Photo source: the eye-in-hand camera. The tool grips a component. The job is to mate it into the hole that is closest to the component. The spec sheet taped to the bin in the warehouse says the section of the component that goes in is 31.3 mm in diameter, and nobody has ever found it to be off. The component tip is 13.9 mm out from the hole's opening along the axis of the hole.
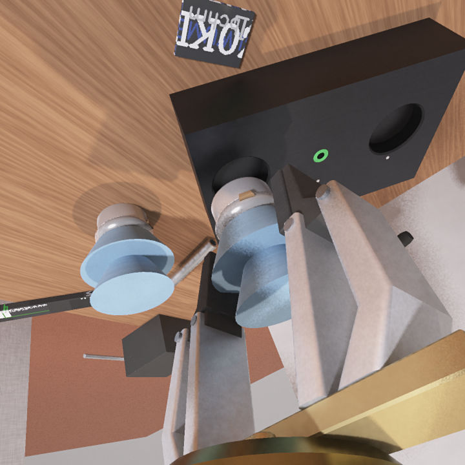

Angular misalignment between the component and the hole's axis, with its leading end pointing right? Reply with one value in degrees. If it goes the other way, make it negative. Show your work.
Leading end at (240, 199)
50 mm back along its center line: (280, 282)
If it were straight, that would be at (278, 283)
The difference has a component of 2.2 px right
At about 2.4 px/mm, that's 2.2 / 2.4 = 0.9 mm
Its rear end leans asin(0.9 / 50) = 1° that way, so its leading end points left
Final answer: -1
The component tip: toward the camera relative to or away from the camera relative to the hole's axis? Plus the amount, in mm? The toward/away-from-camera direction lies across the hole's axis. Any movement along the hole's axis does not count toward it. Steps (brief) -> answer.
Leading end at (240, 199), hole at (241, 181)
Gap along the axis ≈ 13.9 mm
Pushed straight in, it lands at (231, 181)
Its miss has a component of 4.6 px toward the camera
Scale that way ≈ 1.29 px/mm
Offset = 4.6 / 1.29 = 3.6 mm
Final answer: toward, 3.6 mm
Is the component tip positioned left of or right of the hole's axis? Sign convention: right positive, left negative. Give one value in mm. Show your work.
Leading end at (240, 199), hole at (241, 181)
Gap along the axis ≈ 13.9 mm
Pushed straight in, it lands at (231, 181)
Its miss has a component of 8.8 px left
Scale that way ≈ 1.88 px/mm
Offset = 8.8 / 1.88 = 4.7 mm
Final answer: -4.7
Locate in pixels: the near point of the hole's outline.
(232, 162)
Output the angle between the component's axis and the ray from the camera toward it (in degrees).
50°
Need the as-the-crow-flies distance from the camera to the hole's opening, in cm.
17.6 cm
